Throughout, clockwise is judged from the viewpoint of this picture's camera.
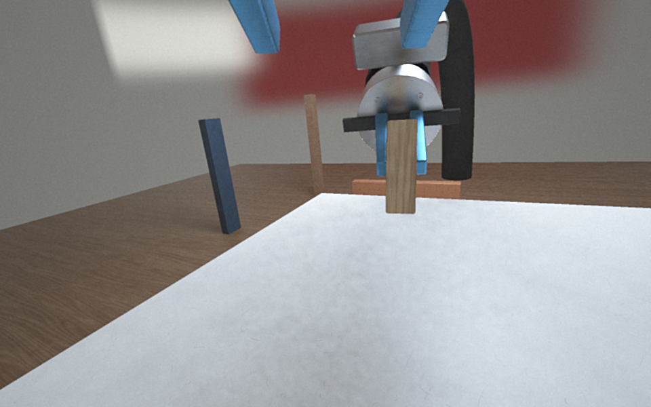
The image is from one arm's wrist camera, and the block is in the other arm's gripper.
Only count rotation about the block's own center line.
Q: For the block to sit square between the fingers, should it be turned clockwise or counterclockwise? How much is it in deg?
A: Counterclockwise, 2°
